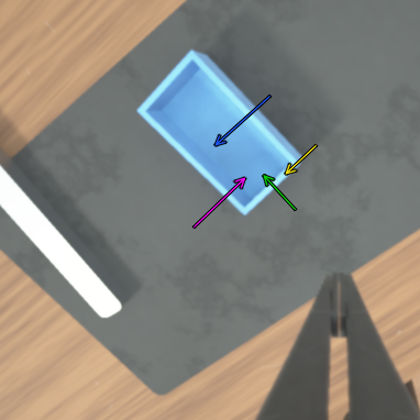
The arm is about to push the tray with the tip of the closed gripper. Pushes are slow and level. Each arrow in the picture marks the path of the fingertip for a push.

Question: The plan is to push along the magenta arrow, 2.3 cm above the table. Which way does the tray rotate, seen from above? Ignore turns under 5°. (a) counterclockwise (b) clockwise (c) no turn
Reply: a
